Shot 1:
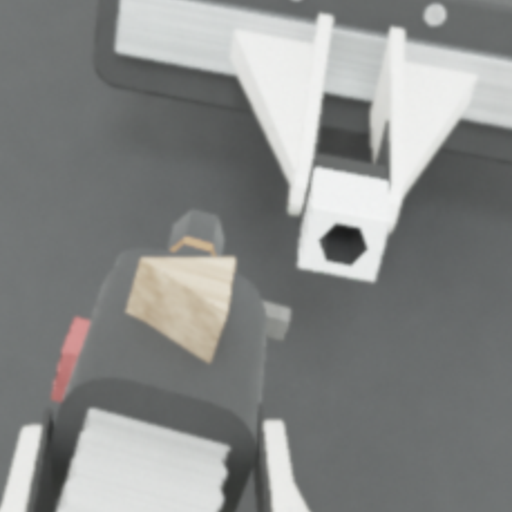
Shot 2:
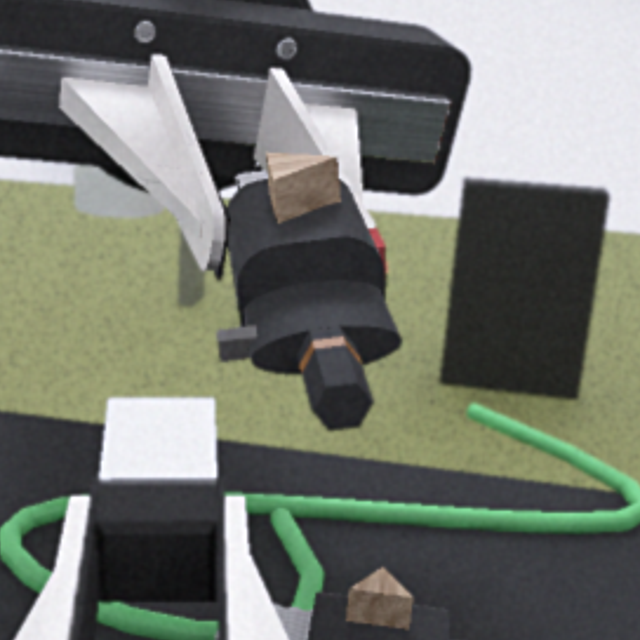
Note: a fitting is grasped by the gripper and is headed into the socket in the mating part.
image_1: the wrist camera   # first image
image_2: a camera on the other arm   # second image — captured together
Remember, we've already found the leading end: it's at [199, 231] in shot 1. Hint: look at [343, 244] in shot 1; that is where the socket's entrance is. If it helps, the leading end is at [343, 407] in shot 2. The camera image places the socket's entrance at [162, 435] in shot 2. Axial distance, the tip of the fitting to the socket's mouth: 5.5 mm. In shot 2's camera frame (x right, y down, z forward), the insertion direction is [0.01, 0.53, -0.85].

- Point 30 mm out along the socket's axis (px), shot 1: [340, 339]
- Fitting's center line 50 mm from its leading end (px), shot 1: [156, 426]
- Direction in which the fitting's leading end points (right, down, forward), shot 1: [0.09, -0.52, 0.85]
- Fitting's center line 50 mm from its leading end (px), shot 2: [296, 248]
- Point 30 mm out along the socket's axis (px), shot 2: [166, 316]
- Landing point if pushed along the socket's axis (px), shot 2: [348, 432]
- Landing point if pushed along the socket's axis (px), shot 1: [203, 216]
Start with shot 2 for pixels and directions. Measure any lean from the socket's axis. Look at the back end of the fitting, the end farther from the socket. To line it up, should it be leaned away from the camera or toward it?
Toward it
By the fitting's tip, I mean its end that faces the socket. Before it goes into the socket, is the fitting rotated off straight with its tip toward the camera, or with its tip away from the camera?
It's rotated with its tip toward the camera.
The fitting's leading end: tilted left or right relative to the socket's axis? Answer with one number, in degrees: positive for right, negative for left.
2
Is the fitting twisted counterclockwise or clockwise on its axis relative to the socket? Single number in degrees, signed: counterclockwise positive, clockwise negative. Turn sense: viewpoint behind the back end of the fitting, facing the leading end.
-7
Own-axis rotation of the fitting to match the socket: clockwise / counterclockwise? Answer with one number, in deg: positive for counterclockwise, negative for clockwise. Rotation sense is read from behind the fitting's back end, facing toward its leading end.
7
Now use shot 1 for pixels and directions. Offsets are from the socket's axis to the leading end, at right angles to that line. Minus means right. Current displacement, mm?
23.1 mm
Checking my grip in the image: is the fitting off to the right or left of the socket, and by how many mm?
Left, 23.1 mm
